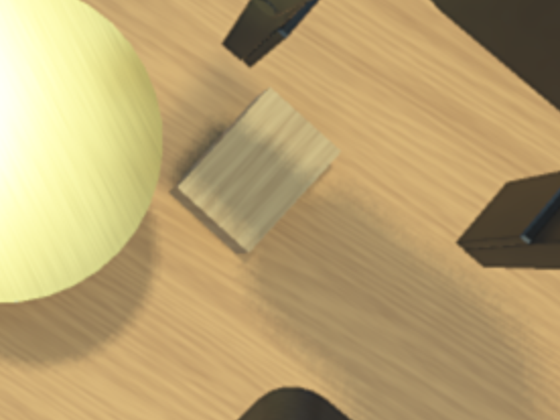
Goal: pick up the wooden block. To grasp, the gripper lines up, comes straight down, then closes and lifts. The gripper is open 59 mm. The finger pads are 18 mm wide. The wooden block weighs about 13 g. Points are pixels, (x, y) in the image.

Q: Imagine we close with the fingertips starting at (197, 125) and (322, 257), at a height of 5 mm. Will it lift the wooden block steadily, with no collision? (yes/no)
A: yes
